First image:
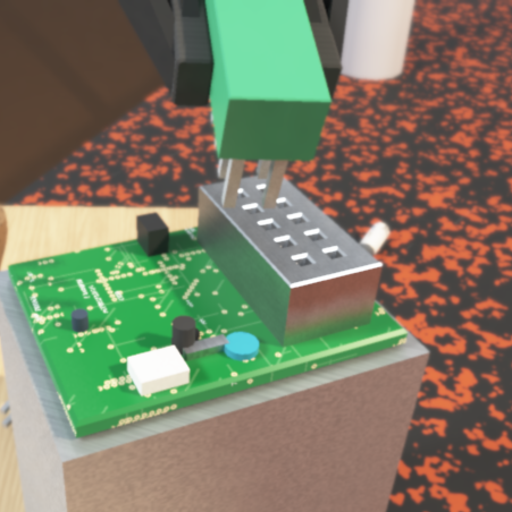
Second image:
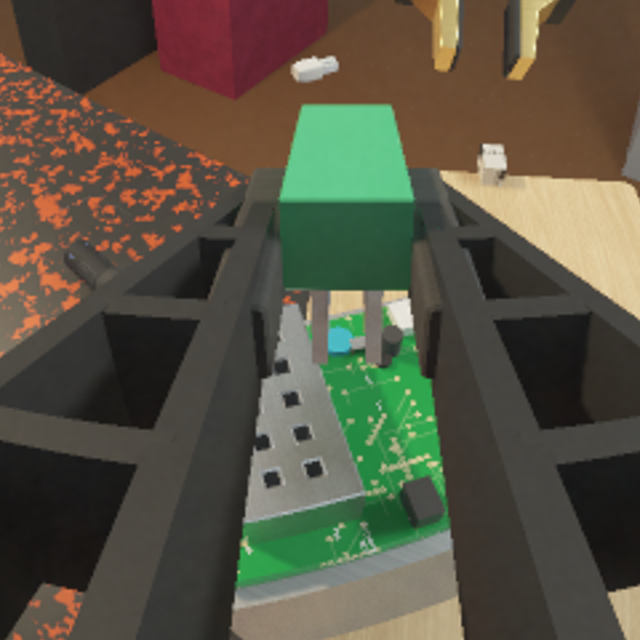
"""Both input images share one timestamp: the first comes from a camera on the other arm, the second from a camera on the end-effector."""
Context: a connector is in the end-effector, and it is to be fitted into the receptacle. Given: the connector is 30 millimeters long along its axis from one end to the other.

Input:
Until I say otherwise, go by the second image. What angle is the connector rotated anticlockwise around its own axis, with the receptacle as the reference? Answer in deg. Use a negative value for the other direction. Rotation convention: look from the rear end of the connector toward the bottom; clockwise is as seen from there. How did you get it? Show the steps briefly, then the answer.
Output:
Across its bottom, its midline runs from (317, 301) to (376, 301)
Matched to the receptacle, that would run from (318, 306) to (374, 296)
So it's rolled about 18° clockwise
Answer: -18
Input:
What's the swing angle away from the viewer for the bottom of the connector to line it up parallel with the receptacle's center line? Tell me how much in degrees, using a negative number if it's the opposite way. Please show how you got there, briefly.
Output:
Bottom at (346, 301)
20 mm back along its center line: (346, 200)
If it were straight, that would be at (352, 223)
The difference has a component of 27.2 px away from the viewer
At about 4.43 px/mm, that's 27.2 / 4.43 = 6.1 mm
Its rear end leans asin(6.1 / 20) = 18° that way, so its bottom points toward the viewer
Answer: 18
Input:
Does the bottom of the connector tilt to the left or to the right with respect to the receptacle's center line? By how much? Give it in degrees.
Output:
Right, 1°
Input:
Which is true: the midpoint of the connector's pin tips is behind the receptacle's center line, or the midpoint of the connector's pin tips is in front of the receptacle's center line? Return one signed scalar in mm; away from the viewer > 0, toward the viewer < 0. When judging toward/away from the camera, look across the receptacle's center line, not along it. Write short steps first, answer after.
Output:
The second image: bottom at (346, 301), receptacle at (271, 402)
The first image: bottom at (239, 147), receptacle at (284, 221)
Let g be the gap along the axis, d the offset away from the second image's camera, and s the offset to the right in the second image
s ≈ 14.1 mm
In the second image it looks 16.5 mm out along the axis: 0.46 g + 0.88 d - 0.11 s = 16.5
In the first image it looks 14.5 mm out along the axis: 0.86 g - 0.48 d - 0.15 s = 14.5
Solving: g = 23.8 mm, d = 8.1 mm
Answer: 8.1
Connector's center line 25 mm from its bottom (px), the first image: (259, 47)
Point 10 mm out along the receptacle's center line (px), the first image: (288, 184)
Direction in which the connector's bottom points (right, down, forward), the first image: [-0.10, 0.60, 0.79]
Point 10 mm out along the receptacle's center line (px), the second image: (269, 378)
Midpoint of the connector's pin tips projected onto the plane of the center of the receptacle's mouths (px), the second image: (341, 369)
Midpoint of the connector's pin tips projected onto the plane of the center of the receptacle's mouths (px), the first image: (232, 242)
